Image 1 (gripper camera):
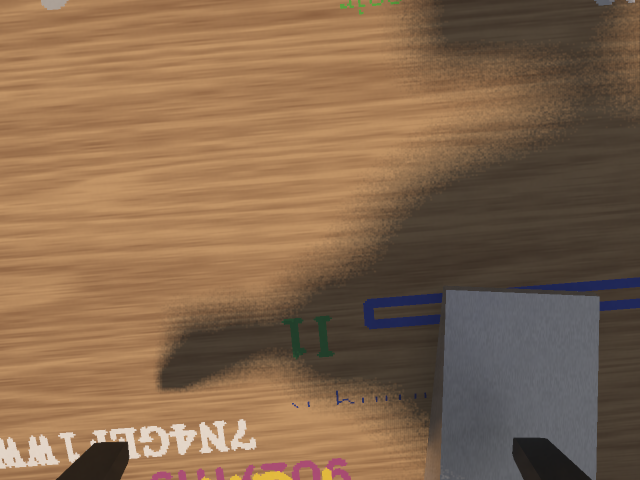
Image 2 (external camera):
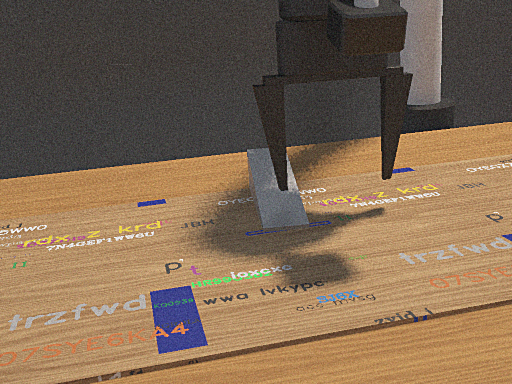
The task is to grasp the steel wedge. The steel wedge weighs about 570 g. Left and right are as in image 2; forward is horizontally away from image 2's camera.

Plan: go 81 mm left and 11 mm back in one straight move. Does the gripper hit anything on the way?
No
